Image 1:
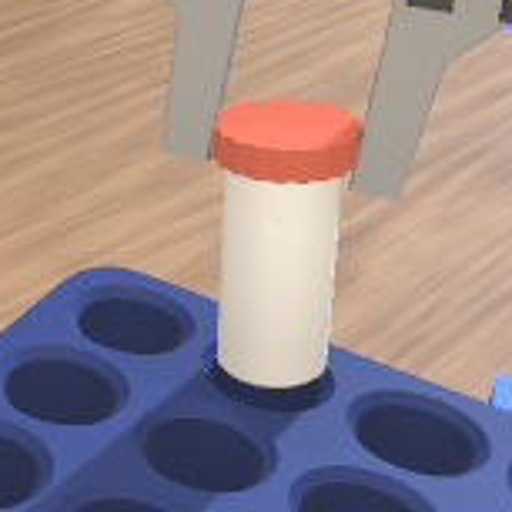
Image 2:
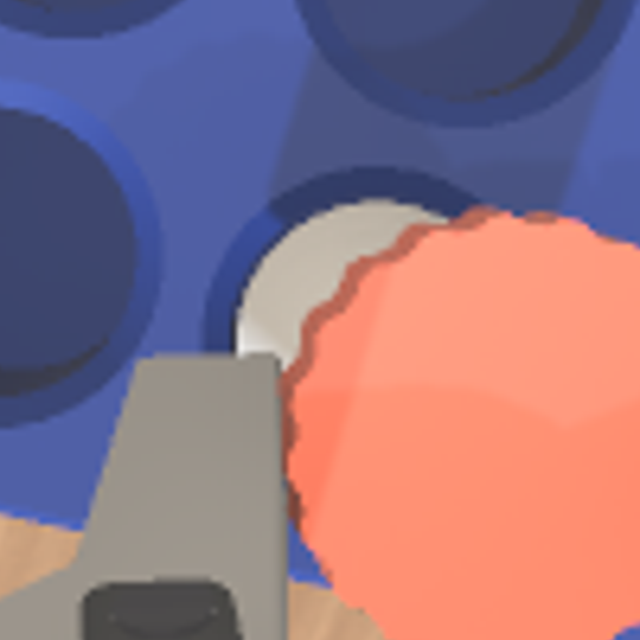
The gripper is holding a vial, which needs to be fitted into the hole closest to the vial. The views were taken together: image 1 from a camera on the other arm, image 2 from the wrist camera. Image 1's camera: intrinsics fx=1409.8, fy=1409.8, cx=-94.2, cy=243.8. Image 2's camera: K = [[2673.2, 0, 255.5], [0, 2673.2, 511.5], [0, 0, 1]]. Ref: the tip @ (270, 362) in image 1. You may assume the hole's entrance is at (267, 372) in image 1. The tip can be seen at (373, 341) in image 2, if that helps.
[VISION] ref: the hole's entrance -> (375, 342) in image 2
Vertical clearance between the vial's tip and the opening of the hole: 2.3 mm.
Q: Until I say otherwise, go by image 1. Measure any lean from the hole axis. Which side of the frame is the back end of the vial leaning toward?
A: Left
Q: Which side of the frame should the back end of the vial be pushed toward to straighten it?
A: Right
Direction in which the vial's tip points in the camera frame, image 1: [0.05, 0.90, 0.44]
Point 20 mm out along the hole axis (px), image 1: (289, 279)
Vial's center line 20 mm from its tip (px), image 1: (277, 265)
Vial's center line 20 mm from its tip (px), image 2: (424, 379)
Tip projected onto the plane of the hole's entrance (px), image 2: (372, 337)
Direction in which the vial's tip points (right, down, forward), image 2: [-0.12, -0.18, 0.98]
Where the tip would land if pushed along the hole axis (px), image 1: (268, 373)
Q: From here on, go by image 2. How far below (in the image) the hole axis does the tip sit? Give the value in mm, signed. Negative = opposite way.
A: 0
